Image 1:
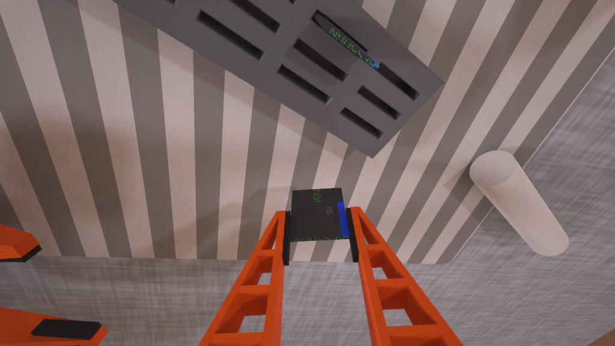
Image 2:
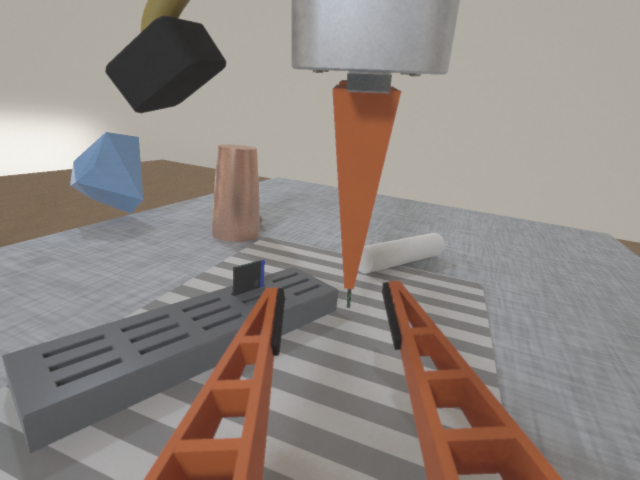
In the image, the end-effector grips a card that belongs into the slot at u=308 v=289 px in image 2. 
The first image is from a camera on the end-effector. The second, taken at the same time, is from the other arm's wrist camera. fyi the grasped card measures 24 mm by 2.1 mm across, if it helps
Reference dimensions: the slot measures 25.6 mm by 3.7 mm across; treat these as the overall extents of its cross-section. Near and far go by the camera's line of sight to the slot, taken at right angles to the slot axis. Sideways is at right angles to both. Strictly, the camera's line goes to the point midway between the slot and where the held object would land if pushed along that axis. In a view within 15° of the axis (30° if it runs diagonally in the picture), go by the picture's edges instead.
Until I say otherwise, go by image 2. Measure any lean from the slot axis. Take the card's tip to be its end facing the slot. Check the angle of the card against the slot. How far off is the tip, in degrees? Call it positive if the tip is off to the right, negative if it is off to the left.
+3°
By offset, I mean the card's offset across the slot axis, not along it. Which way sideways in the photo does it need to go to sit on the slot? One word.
left
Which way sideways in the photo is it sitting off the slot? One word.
right
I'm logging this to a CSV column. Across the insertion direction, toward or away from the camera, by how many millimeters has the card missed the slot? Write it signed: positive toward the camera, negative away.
25.2
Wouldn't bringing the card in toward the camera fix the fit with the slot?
No
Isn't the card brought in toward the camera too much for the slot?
Yes
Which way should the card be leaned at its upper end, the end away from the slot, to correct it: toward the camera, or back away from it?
Back away from it
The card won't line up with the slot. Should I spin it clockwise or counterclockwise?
Spin it 39° clockwise.
